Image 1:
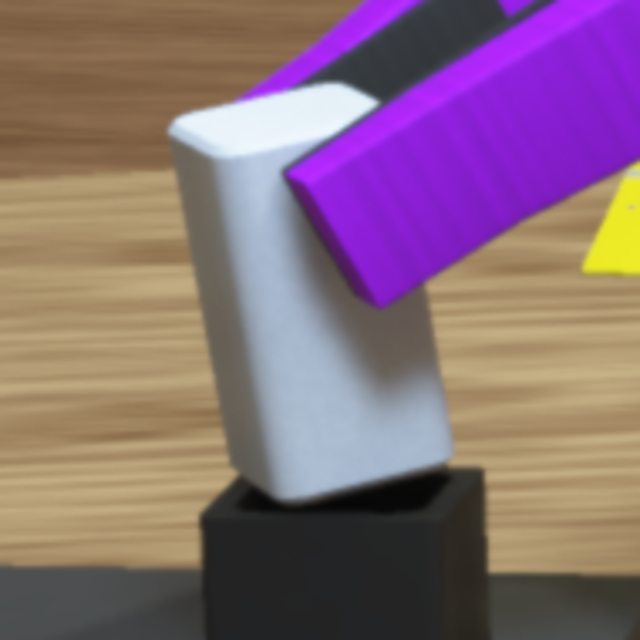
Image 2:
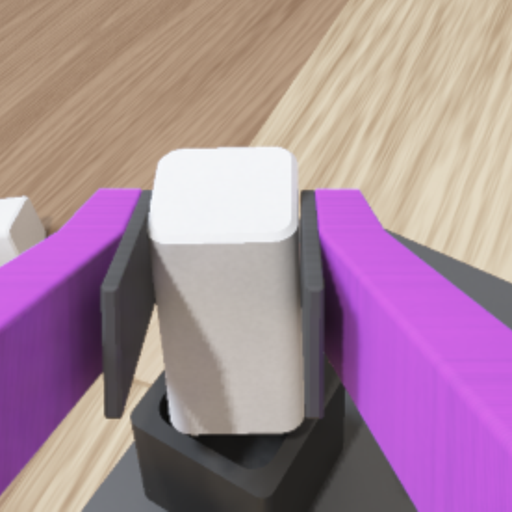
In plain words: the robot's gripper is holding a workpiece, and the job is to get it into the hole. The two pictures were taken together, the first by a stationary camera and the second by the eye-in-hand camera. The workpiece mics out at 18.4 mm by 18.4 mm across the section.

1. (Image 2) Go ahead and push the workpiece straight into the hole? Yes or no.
No. Tilt the workpiece's back end 8 deg toward the viewer, pivoting on its tip. Turn it 31 deg clockwise, as seen from its back end. Then push it straight in.
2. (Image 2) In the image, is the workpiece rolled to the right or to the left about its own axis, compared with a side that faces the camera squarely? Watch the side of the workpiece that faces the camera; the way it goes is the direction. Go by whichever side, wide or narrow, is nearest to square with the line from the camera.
left
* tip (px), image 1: (343, 466)
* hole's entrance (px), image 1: (344, 491)
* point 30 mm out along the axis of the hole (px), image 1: (331, 183)
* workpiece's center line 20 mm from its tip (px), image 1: (307, 266)
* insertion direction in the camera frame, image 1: [0.00, 0.96, 0.27]
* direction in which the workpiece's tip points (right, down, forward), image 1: [0.12, 0.93, 0.34]
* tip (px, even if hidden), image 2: (239, 382)
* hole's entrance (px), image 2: (240, 392)
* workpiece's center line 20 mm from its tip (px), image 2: (231, 277)
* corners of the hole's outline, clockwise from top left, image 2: (221, 317), (327, 371), (260, 478), (149, 413)
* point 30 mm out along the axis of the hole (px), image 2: (230, 255)
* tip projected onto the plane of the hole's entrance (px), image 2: (240, 392)
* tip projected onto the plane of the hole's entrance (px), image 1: (344, 491)
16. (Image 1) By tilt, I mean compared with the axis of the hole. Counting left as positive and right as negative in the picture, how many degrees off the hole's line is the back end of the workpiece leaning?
7°
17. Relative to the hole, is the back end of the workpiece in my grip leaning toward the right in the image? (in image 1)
No
